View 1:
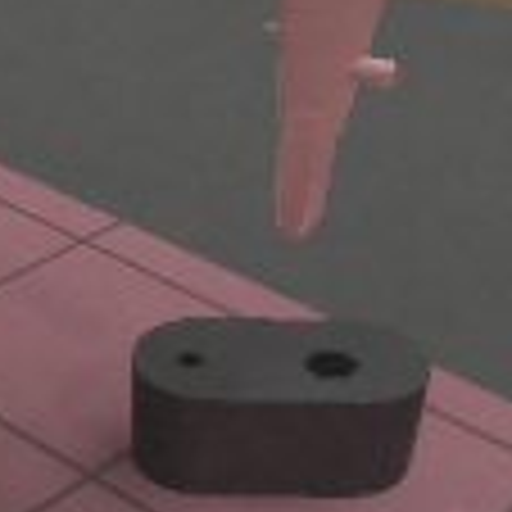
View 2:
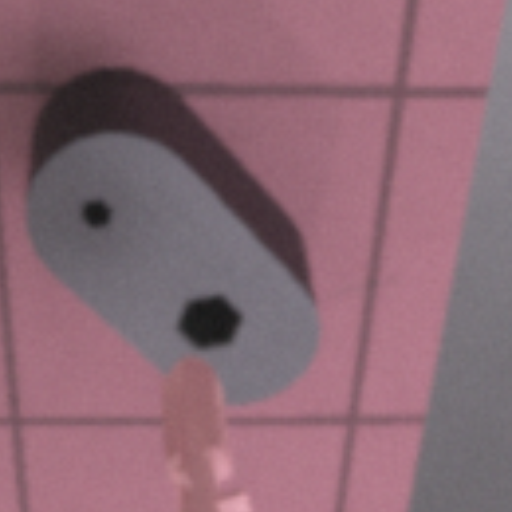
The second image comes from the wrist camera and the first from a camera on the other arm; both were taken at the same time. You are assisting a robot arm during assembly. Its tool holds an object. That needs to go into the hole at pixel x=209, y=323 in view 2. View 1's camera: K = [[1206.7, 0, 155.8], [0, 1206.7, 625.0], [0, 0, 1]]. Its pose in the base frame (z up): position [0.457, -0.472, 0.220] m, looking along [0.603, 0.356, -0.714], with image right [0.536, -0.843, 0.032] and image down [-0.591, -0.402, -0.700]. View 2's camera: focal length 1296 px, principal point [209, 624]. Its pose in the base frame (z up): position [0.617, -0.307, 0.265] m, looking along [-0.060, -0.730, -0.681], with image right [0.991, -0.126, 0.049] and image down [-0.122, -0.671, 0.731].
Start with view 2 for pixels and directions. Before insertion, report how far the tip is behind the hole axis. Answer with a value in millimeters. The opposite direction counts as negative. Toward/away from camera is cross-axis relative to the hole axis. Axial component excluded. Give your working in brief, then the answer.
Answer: View 2: tip at [190, 367], hole at [209, 323]
View 1: tip at [293, 231], hole at [330, 363]
Let g be the gap along the axis, d the offset away from view 2's camera, and s the offset to the right in view 2
s ≈ -3.0 mm
In view 2 it looks 5.1 mm out along the axis: 0.56 g + 0.83 d + 0.01 s = 5.1
In view 1 it looks 18.0 mm out along the axis: 0.84 g - 0.23 d + 0.49 s = 18.0
Solving: g = 21.0 mm, d = -8.0 mm
Answer: -8.0

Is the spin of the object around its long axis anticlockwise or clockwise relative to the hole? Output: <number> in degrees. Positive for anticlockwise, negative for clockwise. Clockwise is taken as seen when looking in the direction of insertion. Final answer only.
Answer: -22

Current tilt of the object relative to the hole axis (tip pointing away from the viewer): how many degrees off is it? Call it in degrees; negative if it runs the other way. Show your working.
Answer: If it were straight, the object would be seen about 36° from end-on
It's seen about 38° from end-on
Its tail end leans 38 - 36 = 2° away from the viewer, so its tip points toward the viewer
Answer: -2

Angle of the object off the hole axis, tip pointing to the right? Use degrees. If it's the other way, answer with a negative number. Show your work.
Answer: Tip at [190, 367]
20 mm back along its center line: [199, 477]
If it were straight, that would be at [197, 473]
The difference has a component of 1.9 px to the right
At about 8.89 px/mm, that's 1.9 / 8.89 = 0.2 mm
Its tail end leans asin(0.2 / 20) = 1° that way, so its tip points to the left
Answer: -1
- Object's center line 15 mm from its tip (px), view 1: [309, 131]
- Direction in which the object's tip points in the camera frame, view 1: [-0.06, 0.69, 0.72]
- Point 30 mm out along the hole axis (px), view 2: [221, 463]
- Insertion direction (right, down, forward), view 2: [-0.05, -0.73, 0.68]
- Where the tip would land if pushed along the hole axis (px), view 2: [184, 274]
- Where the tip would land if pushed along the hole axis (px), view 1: [278, 353]
